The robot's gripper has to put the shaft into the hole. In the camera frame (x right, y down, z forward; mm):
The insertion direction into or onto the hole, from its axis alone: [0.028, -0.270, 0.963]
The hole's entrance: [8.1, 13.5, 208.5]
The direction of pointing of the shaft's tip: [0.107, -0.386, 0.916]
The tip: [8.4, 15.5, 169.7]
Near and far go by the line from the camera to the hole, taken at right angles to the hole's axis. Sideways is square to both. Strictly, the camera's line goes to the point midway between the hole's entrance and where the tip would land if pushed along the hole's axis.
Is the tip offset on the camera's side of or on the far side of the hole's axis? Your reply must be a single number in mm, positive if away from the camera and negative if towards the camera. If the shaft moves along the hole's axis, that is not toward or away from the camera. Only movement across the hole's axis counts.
-8.4
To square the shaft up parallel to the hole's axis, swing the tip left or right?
Left
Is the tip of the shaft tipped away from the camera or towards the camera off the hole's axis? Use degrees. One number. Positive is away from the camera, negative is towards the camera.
-7
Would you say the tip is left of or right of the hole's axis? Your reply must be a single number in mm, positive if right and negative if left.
1.8
